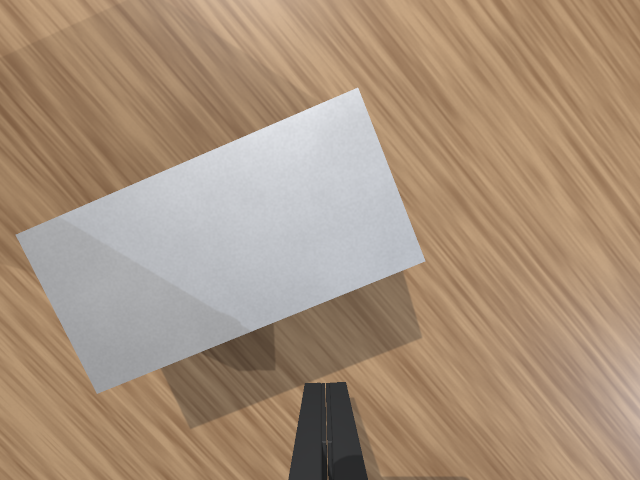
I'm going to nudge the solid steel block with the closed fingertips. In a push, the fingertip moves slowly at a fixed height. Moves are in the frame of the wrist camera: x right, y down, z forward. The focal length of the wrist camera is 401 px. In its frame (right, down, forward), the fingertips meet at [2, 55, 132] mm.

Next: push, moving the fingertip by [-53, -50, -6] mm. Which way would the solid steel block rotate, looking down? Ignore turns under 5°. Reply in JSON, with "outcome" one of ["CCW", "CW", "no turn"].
{"outcome": "CW"}

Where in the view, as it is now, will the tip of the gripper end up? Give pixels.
[158, 258]

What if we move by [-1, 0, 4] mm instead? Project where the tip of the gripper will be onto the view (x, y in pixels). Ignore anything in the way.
[324, 403]
